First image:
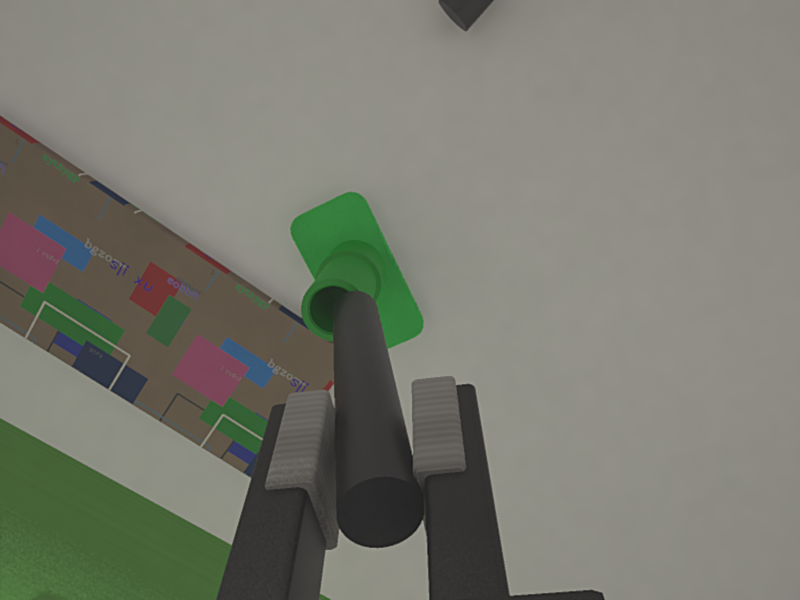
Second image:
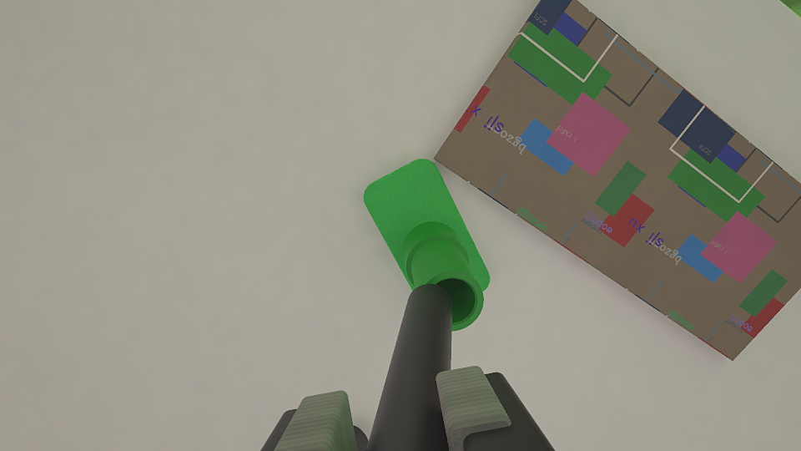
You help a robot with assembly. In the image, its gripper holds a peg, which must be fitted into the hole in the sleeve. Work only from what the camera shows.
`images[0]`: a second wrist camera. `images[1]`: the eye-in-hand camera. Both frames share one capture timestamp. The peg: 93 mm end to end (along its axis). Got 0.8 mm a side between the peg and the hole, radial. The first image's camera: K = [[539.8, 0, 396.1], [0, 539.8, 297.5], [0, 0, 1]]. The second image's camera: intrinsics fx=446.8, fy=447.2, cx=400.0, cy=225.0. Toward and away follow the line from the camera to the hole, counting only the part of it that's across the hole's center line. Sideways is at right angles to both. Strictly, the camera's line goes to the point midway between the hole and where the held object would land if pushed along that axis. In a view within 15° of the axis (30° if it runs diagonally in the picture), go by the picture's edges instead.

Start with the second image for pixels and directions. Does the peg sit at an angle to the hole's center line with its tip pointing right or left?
right

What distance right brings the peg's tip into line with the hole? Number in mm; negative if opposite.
7.2

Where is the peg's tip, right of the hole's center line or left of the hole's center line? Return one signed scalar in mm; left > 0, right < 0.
7.2

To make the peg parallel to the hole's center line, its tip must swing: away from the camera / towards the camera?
towards

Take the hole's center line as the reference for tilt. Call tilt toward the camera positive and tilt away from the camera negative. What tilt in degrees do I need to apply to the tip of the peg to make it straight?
+6°

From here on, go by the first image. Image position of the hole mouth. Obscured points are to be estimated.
[333, 310]

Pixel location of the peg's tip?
[355, 312]

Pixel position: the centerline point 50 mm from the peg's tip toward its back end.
[365, 387]

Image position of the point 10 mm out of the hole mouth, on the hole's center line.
[328, 320]

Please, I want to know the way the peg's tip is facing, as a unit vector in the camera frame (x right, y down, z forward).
[-0.12, -0.34, 0.93]

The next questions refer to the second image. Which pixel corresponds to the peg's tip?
[429, 305]

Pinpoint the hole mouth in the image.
[451, 302]

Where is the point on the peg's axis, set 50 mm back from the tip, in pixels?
[416, 392]

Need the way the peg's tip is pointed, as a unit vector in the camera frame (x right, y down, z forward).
[0.12, -0.22, 0.97]

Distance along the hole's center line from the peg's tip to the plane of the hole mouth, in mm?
1.5 mm

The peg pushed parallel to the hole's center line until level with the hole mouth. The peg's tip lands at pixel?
[429, 303]

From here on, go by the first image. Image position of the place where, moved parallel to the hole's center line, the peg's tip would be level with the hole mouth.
[356, 310]

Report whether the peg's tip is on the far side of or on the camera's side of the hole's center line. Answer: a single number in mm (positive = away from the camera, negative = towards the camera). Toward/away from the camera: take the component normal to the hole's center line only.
-3.2

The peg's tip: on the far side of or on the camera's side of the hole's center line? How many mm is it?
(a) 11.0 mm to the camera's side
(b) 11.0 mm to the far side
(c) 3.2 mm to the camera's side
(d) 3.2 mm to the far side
c
